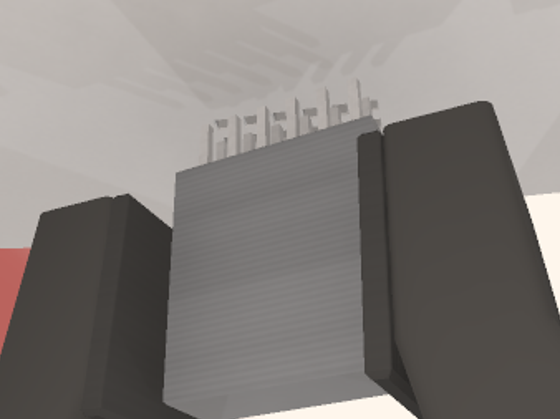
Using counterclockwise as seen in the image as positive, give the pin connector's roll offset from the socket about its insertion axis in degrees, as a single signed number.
13
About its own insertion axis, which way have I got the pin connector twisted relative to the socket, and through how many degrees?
Counterclockwise, through 13 degrees.
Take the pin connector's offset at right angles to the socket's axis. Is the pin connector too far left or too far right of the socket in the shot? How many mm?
Left, 2 mm
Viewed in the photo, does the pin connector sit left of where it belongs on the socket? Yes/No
Yes
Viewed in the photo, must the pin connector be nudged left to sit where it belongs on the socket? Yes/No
No
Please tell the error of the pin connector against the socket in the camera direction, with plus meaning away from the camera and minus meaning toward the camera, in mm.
-6 mm
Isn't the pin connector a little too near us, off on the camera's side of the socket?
Yes
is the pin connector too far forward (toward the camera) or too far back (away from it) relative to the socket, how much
too far forward, 6 mm
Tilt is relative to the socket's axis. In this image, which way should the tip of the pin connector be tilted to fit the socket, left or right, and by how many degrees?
Right, 2 degrees
